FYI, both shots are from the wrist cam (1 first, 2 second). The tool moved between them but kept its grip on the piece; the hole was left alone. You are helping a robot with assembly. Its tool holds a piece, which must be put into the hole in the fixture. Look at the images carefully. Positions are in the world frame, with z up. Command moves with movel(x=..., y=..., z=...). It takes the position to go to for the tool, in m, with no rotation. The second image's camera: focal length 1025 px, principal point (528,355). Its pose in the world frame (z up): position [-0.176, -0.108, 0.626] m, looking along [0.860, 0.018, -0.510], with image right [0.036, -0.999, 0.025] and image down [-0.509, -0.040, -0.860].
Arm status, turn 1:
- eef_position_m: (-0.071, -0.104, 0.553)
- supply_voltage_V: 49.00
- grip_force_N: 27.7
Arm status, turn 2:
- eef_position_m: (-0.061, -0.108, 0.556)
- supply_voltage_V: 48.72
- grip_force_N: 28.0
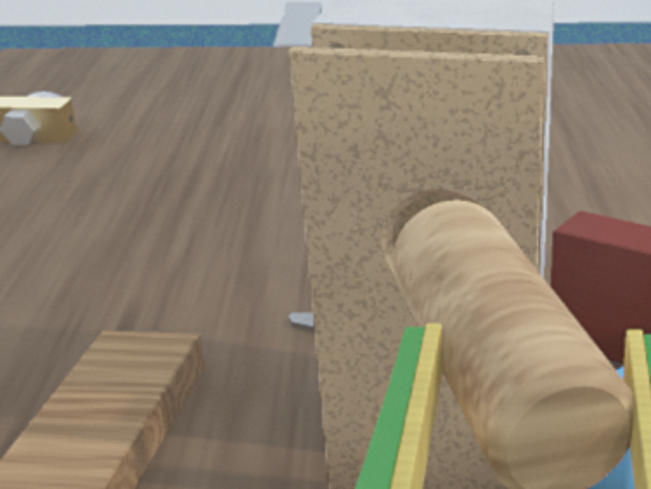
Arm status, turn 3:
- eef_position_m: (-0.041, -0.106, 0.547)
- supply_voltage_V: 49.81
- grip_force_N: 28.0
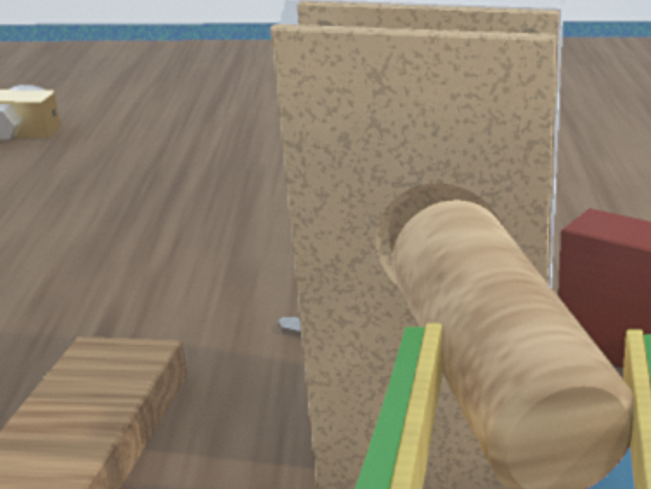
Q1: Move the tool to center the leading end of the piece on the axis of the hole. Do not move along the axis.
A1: movel(x=-0.041, y=-0.102, z=0.538)
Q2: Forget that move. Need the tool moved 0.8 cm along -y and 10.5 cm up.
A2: movel(x=-0.041, y=-0.114, z=0.652)
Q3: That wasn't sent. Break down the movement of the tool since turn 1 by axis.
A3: (0.030, -0.002, -0.006)
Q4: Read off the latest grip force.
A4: 28.0 N
